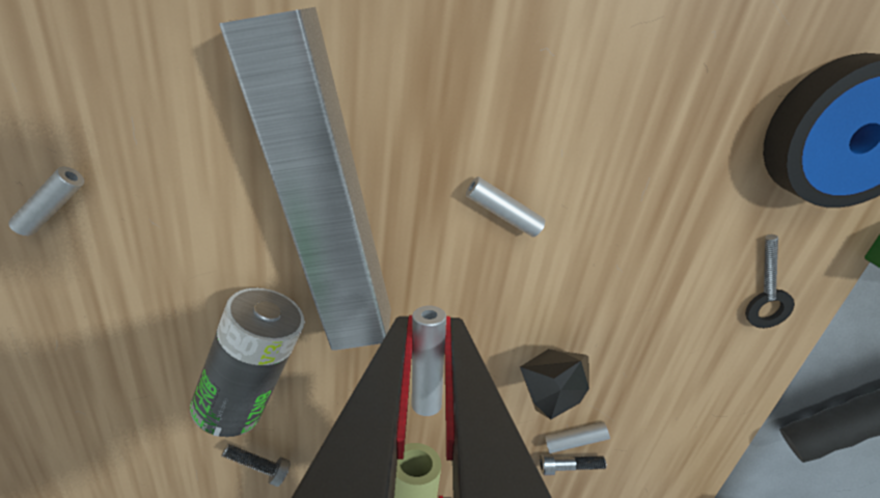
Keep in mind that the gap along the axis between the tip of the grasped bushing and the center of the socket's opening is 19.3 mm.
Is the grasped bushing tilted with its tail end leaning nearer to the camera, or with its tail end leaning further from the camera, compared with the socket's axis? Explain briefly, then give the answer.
If it were straight, the grasped bushing would be seen about 48° from end-on
It's seen about 44° from end-on
Its tail end leans 48 - 44 = 4° nearer to the camera, so its tip points further from the camera
=> nearer

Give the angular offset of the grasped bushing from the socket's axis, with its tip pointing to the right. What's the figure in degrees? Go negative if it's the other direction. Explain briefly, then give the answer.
Tip at (426, 404)
20 mm back along its center line: (428, 339)
If it were straight, that would be at (435, 337)
The difference has a component of 5.8 px to the left
At about 4.37 px/mm, that's 5.8 / 4.37 = 1.3 mm
Its tail end leans asin(1.3 / 20) = 4° that way, so its tip points to the right
=> +4

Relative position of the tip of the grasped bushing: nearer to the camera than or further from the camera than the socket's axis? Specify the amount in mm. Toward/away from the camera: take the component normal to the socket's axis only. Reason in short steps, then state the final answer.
Tip at (426, 404), socket at (416, 462)
Gap along the axis ≈ 19.3 mm
Pushed straight in, it lands at (419, 460)
Its miss has a component of 2.6 px further from the camera
Scale that way ≈ 3.13 px/mm
Offset = 2.6 / 3.13 = 0.8 mm
=> 0.8 mm further

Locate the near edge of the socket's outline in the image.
(414, 477)

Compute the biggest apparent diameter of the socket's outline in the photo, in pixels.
33

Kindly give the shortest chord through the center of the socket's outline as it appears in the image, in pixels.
27

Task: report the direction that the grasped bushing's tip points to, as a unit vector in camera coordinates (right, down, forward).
[-0.04, 0.89, 0.46]

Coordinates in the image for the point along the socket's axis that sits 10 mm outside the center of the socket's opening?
(419, 434)

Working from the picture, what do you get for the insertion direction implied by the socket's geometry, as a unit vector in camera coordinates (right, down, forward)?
[-0.11, 0.91, 0.41]

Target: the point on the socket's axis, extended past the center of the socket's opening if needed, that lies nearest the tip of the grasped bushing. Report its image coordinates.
(422, 406)
